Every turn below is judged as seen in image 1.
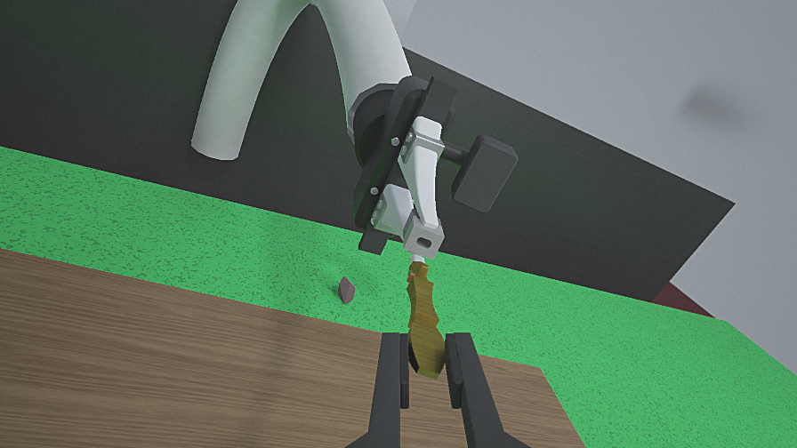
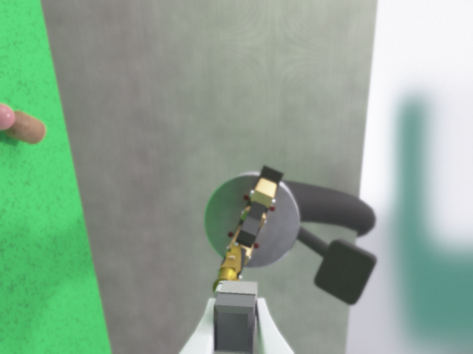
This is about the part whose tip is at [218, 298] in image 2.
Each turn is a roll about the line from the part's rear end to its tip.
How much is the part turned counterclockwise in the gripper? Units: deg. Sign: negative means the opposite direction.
-22.2
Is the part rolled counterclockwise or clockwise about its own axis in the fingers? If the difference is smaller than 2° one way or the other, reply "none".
Clockwise
